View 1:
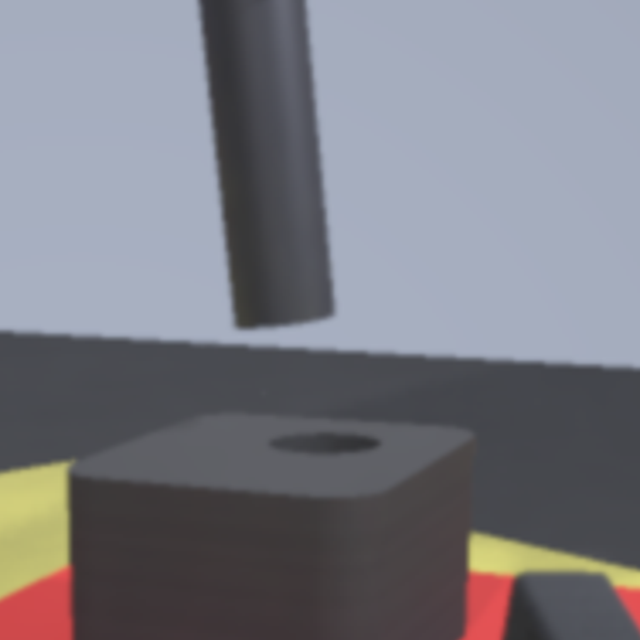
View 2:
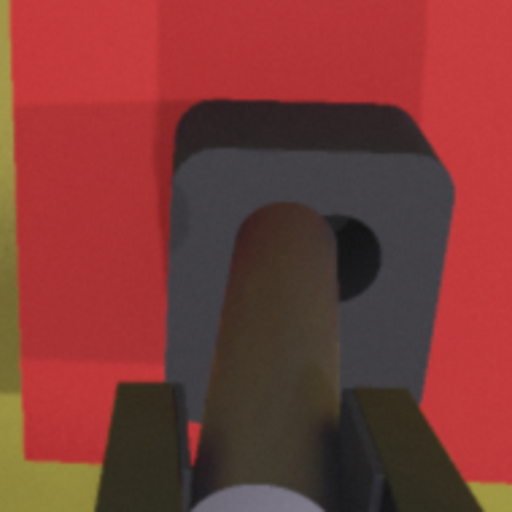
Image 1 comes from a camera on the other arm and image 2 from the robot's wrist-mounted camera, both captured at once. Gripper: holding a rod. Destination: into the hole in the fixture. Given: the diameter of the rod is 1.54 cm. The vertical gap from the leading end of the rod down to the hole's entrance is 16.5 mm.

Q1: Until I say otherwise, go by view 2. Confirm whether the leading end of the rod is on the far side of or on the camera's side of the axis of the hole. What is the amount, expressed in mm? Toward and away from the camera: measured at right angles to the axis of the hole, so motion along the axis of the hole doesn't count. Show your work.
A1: View 2: leading end at [284, 248], hole at [332, 260]
View 1: leading end at [284, 321], hole at [324, 443]
Let g be the gap along the axis, d the offset away from view 2's camera, and s the offset to the right in view 2
s ≈ -6.8 mm
In view 2 it looks -3.6 mm out along the axis: 0.41 g + 0.91 d + 0.04 s = -3.6
In view 1 it looks 18.3 mm out along the axis: 0.98 g - 0.19 d - 0.01 s = 18.3
Solving: g = 16.5 mm, d = -11.1 mm
=> camera's side, 11.1 mm
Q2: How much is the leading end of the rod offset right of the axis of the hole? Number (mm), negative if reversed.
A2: -6.8
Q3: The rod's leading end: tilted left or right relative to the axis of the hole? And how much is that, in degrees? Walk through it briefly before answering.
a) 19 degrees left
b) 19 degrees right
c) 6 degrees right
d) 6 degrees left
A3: Leading end at [284, 248]
50 mm back along its center line: [270, 432]
If it were straight, that would be at [319, 424]
The difference has a component of 49.7 px left
At about 9.14 px/mm, that's 49.7 / 9.14 = 5.4 mm
Its rear end leans asin(5.4 / 50) = 6° that way, so its leading end points right
=> c
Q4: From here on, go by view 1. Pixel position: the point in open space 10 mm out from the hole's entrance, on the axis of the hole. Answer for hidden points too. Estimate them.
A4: [325, 375]
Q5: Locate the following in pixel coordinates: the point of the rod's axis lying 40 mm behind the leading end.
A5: [256, 44]
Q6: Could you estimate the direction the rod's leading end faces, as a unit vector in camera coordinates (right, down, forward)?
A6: [0.14, 0.96, 0.26]
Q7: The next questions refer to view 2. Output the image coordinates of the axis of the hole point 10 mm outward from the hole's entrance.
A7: [339, 284]
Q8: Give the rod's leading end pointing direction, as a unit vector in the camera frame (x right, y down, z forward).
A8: [0.17, -0.47, 0.87]
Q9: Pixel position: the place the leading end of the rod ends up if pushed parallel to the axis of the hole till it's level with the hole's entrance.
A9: [277, 210]
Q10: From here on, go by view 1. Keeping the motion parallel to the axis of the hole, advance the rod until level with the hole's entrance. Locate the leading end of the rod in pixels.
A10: [284, 429]
